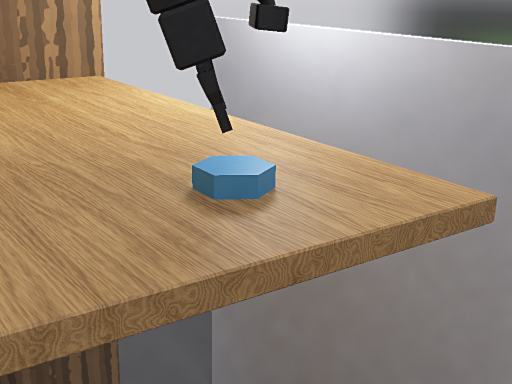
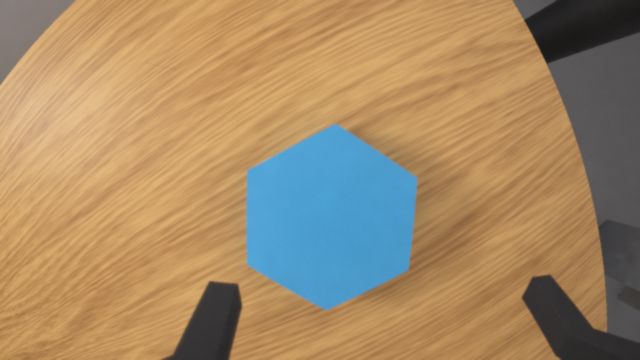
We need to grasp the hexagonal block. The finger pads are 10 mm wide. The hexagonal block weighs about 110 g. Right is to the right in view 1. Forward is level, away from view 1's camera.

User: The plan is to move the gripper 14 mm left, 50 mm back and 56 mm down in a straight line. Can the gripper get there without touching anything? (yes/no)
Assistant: no
